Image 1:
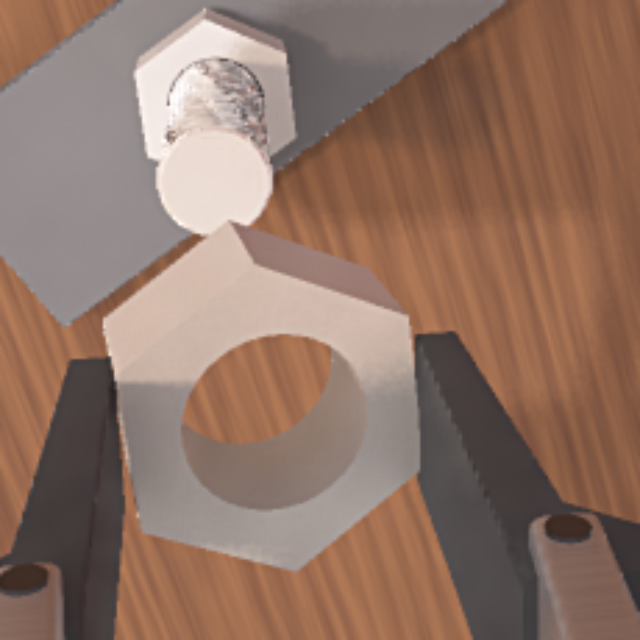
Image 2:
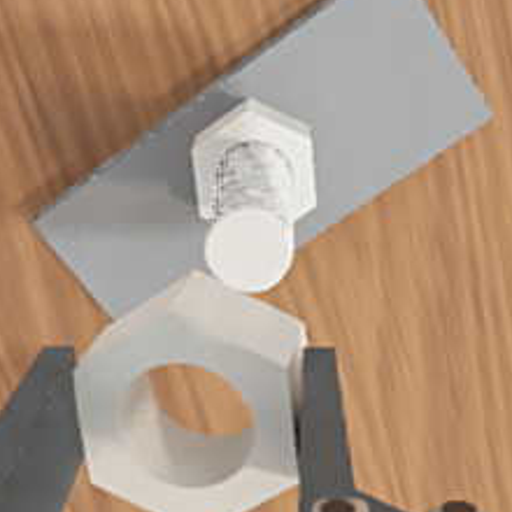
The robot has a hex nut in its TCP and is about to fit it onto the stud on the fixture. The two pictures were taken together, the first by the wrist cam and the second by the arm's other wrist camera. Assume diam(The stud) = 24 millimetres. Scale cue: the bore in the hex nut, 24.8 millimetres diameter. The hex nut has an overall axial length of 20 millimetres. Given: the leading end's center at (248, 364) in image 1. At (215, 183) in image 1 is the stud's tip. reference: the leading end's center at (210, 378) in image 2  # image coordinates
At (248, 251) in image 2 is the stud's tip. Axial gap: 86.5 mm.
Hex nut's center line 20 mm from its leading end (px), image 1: (275, 422)
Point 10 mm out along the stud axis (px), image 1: (215, 196)
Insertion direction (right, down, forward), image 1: [-0.12, -0.25, 0.96]
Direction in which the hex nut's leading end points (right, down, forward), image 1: [-0.27, -0.24, 0.93]
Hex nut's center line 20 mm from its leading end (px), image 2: (185, 426)
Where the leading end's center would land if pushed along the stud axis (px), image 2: (229, 239)
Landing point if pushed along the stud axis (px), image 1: (240, 198)

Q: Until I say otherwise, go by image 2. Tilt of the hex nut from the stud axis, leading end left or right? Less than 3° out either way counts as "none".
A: Right

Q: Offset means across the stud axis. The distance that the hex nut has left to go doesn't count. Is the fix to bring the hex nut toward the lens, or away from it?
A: Away from the lens, 2.9 mm.

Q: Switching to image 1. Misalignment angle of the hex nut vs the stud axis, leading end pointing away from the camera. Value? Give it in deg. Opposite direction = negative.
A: 0
